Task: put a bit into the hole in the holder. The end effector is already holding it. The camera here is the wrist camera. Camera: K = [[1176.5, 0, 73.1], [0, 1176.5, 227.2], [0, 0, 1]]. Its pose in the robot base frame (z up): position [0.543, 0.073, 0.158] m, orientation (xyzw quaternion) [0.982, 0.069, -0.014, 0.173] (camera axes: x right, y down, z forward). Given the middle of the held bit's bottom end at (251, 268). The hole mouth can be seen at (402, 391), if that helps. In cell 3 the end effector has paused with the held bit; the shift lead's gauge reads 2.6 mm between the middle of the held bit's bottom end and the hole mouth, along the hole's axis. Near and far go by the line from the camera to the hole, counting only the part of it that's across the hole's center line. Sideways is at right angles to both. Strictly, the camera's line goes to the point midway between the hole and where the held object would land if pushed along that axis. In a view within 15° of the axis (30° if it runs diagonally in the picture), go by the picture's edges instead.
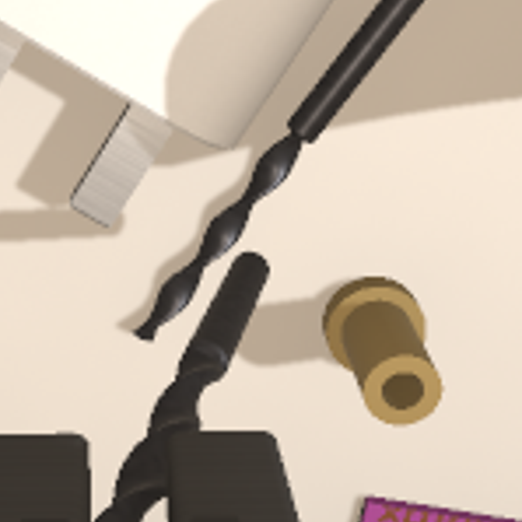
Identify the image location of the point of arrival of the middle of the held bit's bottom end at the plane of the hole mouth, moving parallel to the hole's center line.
(249, 260)

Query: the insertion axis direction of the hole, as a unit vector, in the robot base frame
[0.00, 0.00, -1.00]

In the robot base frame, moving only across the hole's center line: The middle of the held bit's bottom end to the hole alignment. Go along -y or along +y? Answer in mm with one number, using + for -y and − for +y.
+14.7

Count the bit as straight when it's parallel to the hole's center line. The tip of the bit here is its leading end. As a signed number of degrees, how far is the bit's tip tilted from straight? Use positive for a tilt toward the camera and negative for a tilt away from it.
-8°

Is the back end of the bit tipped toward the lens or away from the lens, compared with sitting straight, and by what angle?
Toward the lens, 8°

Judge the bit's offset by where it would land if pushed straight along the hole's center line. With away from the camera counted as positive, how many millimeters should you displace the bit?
23.8 mm

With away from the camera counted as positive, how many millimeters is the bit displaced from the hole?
-23.8 mm

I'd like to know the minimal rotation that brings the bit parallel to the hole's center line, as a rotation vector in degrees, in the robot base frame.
[1, 14, 0]

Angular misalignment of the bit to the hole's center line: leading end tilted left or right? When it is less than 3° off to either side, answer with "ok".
Right

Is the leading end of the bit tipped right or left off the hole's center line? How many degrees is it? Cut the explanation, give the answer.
12° right

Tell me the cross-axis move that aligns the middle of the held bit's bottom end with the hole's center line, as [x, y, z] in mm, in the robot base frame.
[22.5, -14.7, 0.0]
